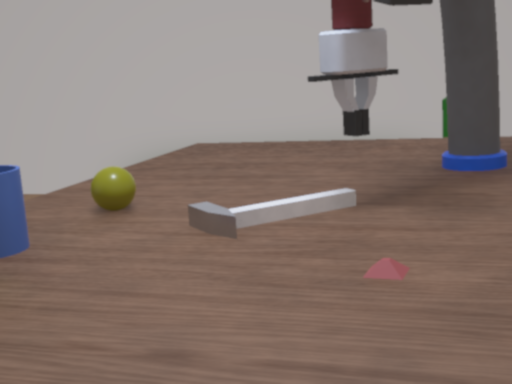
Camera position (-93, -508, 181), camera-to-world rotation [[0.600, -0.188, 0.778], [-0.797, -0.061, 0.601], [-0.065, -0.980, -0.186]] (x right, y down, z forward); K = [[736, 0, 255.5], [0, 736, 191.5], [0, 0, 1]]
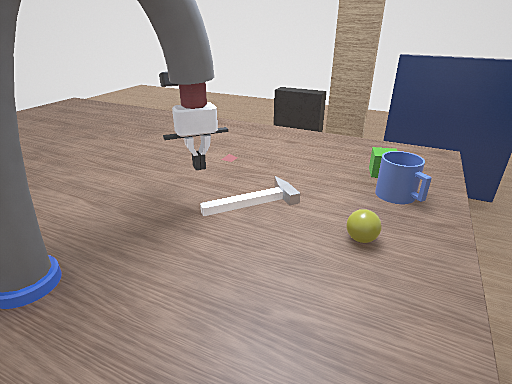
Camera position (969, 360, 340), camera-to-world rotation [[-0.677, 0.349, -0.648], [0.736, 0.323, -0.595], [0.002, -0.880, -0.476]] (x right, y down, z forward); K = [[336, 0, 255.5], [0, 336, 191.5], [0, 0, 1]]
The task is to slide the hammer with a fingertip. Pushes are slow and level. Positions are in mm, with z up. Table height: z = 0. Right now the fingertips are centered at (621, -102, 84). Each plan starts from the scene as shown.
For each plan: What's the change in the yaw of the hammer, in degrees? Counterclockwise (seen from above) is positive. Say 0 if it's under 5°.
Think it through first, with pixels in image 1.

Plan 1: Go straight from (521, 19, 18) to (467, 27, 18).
Center of mass: (221, 217)
Path: (219, 202) to (182, 212)
Looking along the push, its line passes 35 mm right of the center of mass.
Pushing on the right turns it counterclockwise.
Answer: 47

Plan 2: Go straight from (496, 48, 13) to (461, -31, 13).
Center of mass: (221, 217)
Path: (185, 210) to (220, 223)
Looking along the push, its line passes 16 mm right of the center of mass.
Pushing on the right turns it counterclockwise.
Answer: 33

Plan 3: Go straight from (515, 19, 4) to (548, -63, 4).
Center of mass: (221, 217)
Path: (217, 216) to (294, 216)
Looking along the push, its line passes 38 mm left of the center of mass.
Pushing on the left turns it clockwise.
Answer: -27

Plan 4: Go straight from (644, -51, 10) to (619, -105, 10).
Center of mass: (221, 217)
Path: (331, 193) to (360, 200)
Looking along the push, its line passes 159 mm left of the center of mass.
Pushing on the left turns it clockwise.
Answer: -18

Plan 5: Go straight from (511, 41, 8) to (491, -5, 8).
Center of mass: (221, 217)
Path: (200, 212) to (219, 219)
Looking along the push, its line passes 2 mm left of the center of mass.
That leaves almost no lever to turn it.
Answer: 0

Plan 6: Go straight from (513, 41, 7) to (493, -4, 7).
Center of mass: (221, 217)
Path: (200, 213) to (220, 220)
Looking along the push, its line passes 3 mm left of the center of mass.
That leaves almost no lever to turn it.
Answer: 0
